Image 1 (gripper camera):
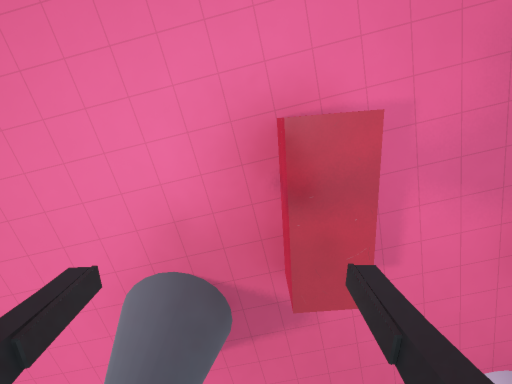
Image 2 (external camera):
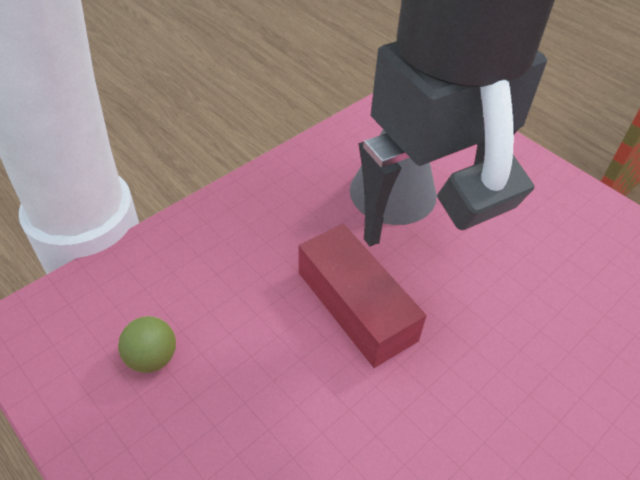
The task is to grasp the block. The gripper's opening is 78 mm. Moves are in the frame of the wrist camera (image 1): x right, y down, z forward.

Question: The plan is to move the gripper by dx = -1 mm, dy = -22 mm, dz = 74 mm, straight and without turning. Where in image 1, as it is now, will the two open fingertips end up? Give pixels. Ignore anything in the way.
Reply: (176, 198) and (300, 198)

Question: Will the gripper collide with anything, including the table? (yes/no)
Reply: yes

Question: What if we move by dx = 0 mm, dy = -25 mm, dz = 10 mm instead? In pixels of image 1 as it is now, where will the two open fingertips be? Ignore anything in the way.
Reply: (118, 197) and (333, 196)

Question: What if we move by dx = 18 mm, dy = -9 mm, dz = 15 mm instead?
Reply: (172, 237) and (376, 235)

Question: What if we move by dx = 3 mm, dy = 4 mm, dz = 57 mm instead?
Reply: (173, 247) and (313, 246)

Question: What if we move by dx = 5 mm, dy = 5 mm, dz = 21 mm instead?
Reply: (146, 269) and (338, 267)

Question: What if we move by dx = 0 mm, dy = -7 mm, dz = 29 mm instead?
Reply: (143, 236) and (321, 235)

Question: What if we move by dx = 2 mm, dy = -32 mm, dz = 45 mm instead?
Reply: (162, 182) and (317, 181)

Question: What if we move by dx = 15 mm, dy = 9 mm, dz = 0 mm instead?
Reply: (148, 304) and (392, 301)
